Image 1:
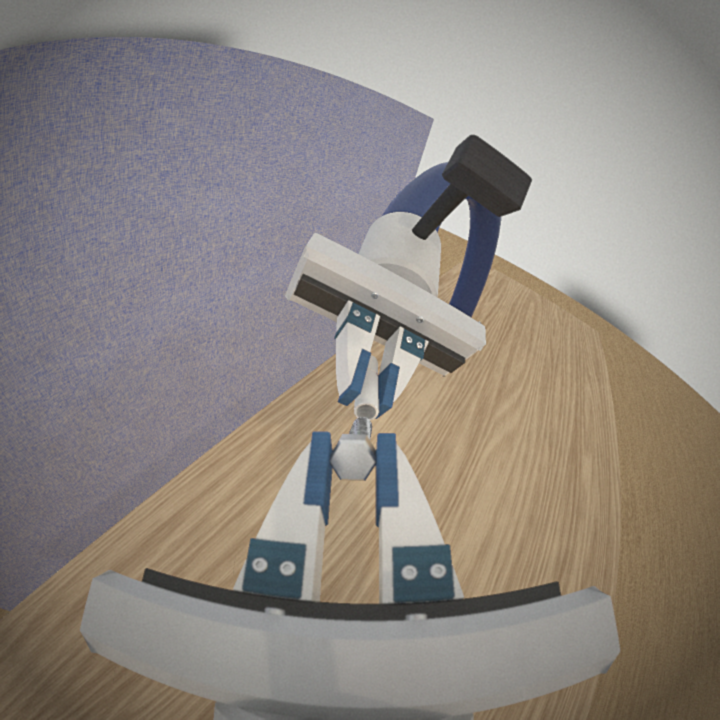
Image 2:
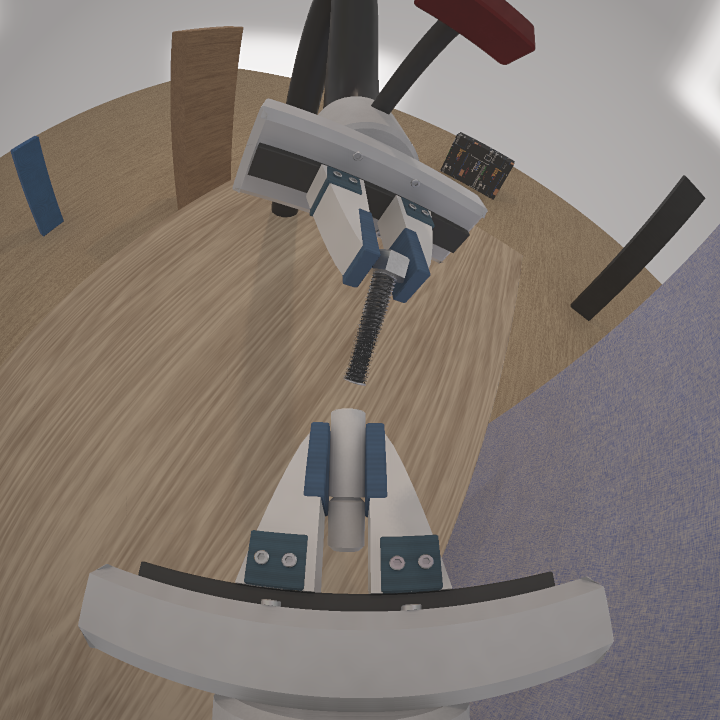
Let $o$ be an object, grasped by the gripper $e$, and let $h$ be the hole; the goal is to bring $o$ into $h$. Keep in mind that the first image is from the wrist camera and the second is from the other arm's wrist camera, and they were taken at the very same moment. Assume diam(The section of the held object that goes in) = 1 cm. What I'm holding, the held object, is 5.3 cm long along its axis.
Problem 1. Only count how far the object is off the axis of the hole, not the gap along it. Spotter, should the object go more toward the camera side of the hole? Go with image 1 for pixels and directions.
No

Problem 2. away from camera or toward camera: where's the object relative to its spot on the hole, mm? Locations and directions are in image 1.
toward camera, 1.2 mm

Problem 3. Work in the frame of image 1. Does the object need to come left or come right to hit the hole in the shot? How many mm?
Right, 1.6 mm

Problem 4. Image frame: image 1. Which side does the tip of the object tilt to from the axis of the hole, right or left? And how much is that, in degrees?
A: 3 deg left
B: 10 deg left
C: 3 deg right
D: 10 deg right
C

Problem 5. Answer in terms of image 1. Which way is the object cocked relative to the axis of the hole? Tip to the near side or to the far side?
far side
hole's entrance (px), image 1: (366, 412)
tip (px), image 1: (362, 425)
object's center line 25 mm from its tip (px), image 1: (358, 439)
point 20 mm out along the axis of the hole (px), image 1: (365, 438)
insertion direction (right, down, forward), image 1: [0.04, -0.52, 0.85]
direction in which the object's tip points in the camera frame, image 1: [0.08, -0.05, 1.00]
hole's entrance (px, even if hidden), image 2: (348, 412)
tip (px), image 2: (354, 382)
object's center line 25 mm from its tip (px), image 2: (371, 320)
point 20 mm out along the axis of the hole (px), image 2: (349, 364)
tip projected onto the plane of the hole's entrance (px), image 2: (353, 412)
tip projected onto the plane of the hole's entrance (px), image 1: (363, 410)

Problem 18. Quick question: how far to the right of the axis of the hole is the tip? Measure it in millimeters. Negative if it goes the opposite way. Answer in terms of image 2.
1.9

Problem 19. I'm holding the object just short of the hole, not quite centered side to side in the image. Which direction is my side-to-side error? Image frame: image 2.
Rightward.
